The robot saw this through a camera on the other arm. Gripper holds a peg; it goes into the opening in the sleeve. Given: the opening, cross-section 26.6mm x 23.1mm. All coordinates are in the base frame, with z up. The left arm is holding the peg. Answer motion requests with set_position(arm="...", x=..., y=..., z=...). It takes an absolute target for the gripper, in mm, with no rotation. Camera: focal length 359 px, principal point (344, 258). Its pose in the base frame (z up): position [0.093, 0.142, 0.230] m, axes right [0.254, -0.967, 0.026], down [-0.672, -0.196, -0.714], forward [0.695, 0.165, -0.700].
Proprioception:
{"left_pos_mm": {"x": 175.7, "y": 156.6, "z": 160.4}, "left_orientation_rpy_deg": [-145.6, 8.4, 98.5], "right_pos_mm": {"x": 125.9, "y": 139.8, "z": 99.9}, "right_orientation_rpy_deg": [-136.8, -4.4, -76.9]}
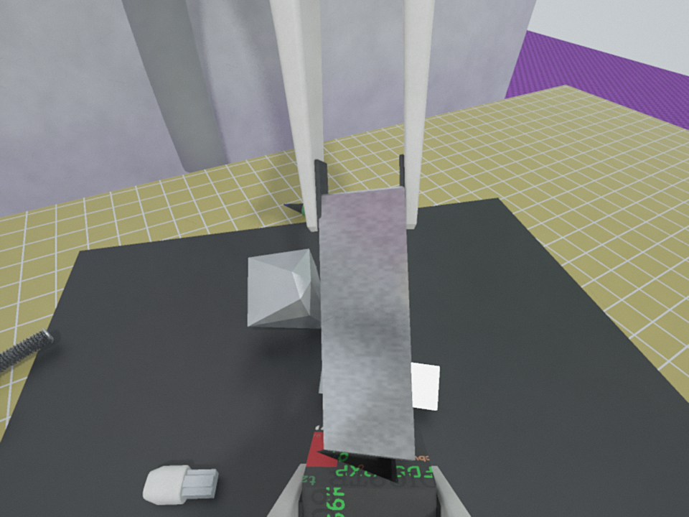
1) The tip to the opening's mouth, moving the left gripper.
set_position(arm="left", x=174.4, y=157.8, z=156.9)
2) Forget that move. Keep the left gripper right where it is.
set_position(arm="left", x=175.7, y=156.6, z=160.4)
